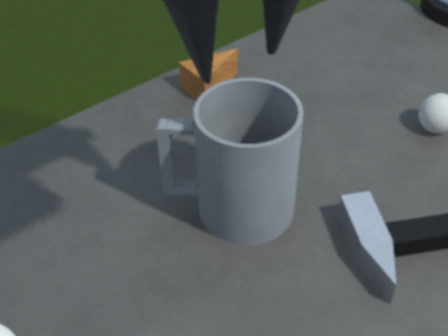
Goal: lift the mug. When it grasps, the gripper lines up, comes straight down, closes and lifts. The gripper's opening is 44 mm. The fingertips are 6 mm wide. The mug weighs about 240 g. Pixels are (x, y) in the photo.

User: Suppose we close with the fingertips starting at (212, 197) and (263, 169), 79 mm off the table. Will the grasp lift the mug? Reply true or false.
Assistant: false
